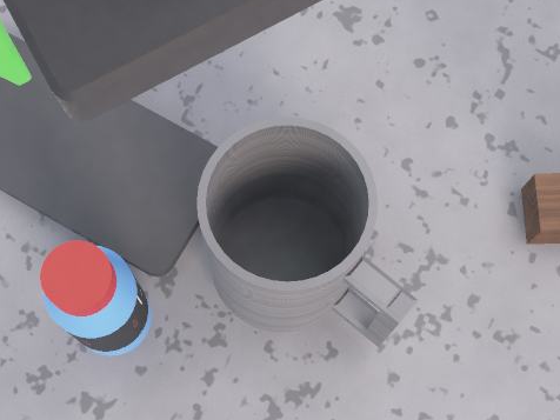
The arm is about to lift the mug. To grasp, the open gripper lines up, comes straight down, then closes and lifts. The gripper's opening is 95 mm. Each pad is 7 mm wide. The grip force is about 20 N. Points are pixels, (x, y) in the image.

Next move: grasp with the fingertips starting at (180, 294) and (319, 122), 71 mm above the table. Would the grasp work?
Yes
